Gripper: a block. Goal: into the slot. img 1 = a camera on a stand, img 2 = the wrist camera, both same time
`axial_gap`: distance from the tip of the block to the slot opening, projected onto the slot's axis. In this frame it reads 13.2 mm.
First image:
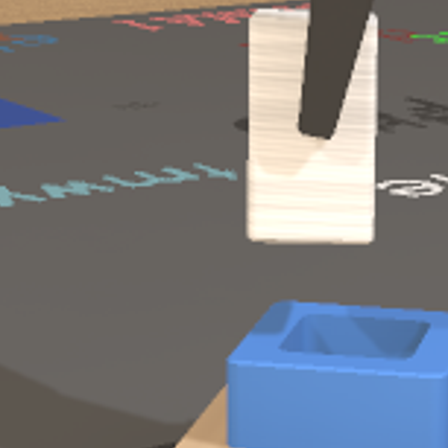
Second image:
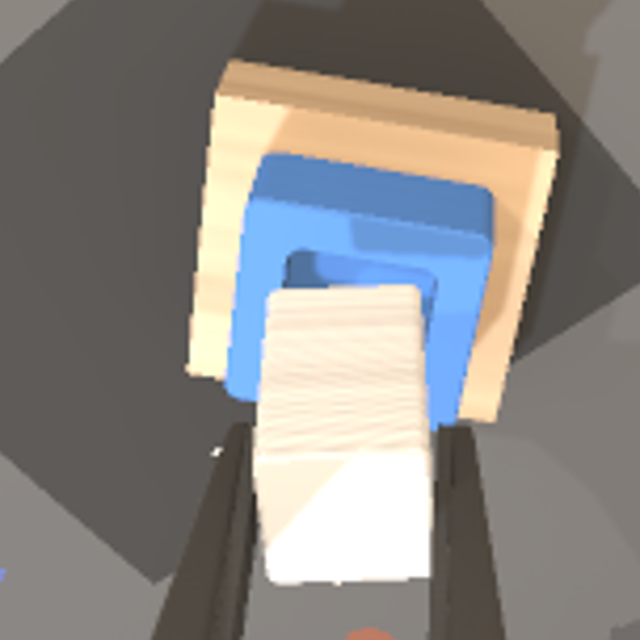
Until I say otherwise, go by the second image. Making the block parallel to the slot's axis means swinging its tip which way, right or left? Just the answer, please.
right

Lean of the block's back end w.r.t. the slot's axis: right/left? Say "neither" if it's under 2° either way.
right

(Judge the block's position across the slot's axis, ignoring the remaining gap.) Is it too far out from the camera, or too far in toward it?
Too far in toward the camera, 5.7 mm.

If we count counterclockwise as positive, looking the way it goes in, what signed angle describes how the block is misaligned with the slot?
11°

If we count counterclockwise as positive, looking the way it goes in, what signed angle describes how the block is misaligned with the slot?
11°
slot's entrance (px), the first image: (356, 335)
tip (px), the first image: (311, 233)
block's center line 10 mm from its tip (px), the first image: (312, 154)
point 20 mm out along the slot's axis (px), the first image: (358, 183)
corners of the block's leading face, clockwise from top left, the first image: (256, 222), (369, 224), (369, 244), (251, 241)
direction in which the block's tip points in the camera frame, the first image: [-0.04, 0.97, 0.24]
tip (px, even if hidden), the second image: (347, 347)
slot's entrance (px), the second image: (353, 322)
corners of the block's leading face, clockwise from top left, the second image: (272, 291), (415, 285), (420, 399), (284, 405)
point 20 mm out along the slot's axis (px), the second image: (336, 430)
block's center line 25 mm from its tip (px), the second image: (346, 505)
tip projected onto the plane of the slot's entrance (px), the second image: (358, 279)
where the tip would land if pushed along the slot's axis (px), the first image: (311, 333)
